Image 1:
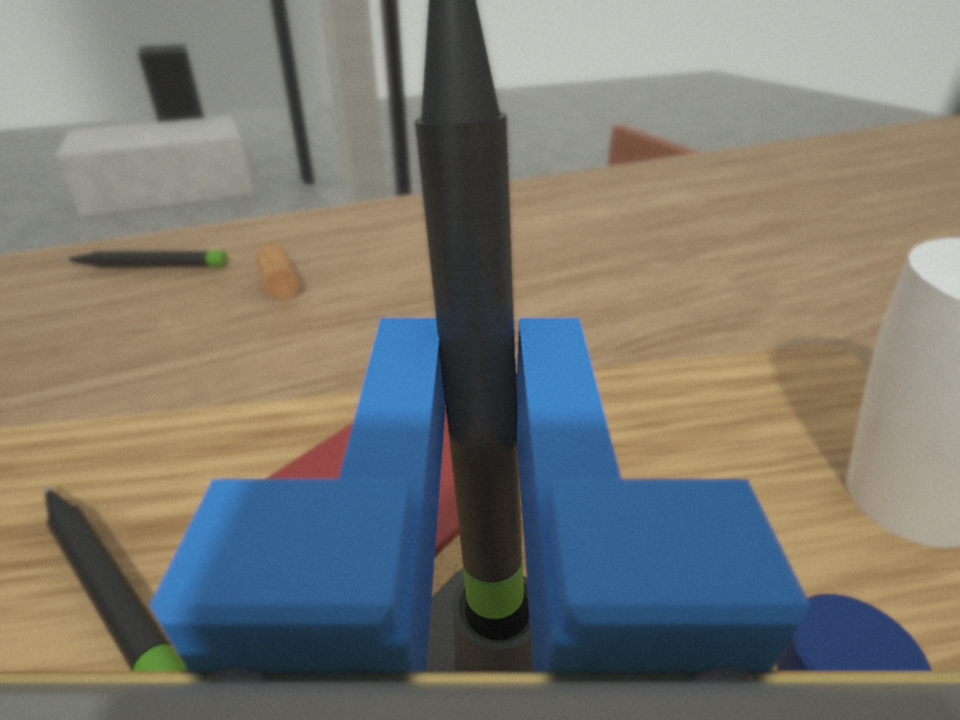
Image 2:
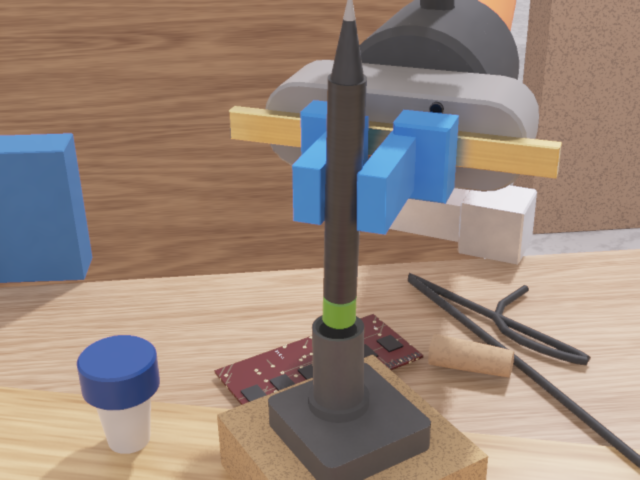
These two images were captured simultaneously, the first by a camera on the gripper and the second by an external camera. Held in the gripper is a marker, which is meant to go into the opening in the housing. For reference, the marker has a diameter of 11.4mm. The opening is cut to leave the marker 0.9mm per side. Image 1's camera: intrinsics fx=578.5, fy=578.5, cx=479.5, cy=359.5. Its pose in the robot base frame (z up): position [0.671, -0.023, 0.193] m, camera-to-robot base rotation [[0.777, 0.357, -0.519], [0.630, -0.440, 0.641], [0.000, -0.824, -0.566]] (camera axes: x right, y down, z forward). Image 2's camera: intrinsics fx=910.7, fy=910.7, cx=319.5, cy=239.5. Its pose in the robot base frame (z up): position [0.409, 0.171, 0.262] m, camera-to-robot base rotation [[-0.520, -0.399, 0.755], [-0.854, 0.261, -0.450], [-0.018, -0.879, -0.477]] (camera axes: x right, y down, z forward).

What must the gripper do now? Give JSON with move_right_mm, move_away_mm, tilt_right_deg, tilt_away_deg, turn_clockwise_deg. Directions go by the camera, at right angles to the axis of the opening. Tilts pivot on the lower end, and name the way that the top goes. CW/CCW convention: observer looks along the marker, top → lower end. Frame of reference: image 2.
{"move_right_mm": -0.4, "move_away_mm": 0.5, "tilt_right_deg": -2, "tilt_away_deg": 5, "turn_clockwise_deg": 0}
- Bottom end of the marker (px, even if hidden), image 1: (495, 596)
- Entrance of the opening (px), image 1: (497, 605)
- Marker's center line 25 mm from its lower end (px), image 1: (488, 504)
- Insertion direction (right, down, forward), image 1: [0.00, 0.82, 0.57]
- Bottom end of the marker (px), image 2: (339, 320)
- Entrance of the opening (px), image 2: (338, 326)
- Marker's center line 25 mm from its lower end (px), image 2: (341, 260)
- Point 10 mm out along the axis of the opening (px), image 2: (337, 301)
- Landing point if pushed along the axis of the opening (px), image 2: (339, 326)
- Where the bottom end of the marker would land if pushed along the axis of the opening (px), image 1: (494, 604)
